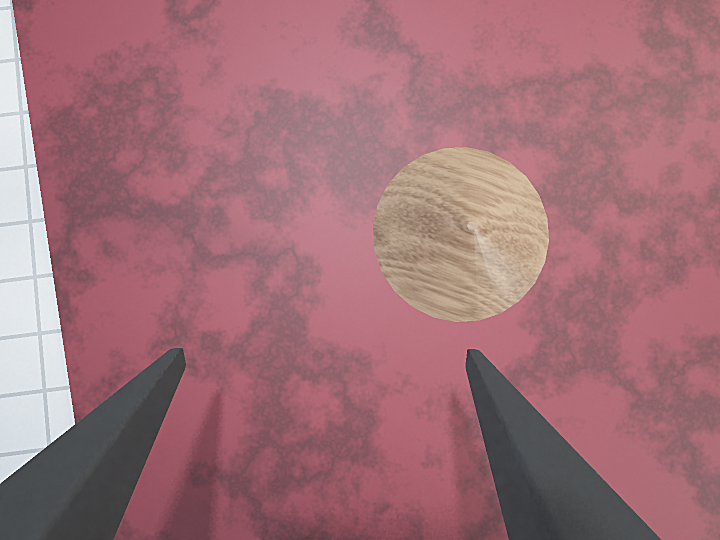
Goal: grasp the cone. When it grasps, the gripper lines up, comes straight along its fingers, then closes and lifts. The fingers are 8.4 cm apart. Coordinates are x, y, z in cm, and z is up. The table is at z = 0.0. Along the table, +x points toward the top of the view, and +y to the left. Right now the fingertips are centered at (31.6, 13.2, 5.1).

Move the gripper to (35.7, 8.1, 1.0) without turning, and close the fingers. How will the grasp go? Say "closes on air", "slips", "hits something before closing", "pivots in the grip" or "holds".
slips

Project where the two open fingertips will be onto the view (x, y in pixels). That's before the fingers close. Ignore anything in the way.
(357, 236) and (573, 237)

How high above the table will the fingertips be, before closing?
1.0 cm
